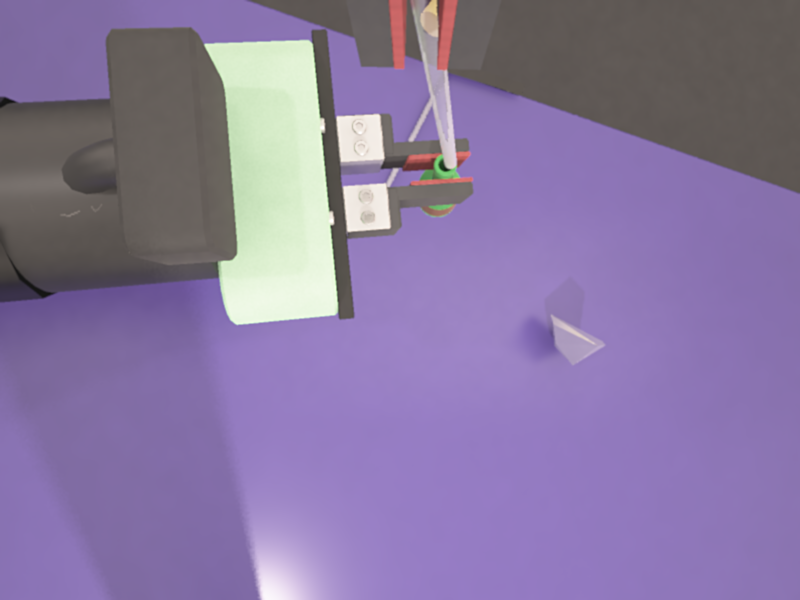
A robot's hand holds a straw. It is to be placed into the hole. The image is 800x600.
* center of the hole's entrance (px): [445, 164]
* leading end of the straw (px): [450, 162]
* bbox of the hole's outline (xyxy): [438, 157, 453, 172]
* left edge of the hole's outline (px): [438, 164]
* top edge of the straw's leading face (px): [450, 156]
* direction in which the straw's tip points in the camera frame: [0.13, -0.04, 0.99]
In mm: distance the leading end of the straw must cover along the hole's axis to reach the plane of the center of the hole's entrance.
Can't tell exactly when looking along the axis: probably 0 to 17 mm. A look from the side would help.
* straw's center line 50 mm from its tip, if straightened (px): [463, 117]
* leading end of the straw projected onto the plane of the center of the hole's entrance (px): [449, 164]
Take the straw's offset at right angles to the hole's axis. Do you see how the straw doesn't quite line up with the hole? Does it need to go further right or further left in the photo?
It needs to go further left.
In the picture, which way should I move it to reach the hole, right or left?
left
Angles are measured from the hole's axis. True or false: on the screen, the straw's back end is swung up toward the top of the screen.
False
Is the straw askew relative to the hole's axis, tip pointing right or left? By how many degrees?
right, 6°
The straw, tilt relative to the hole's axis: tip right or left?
right
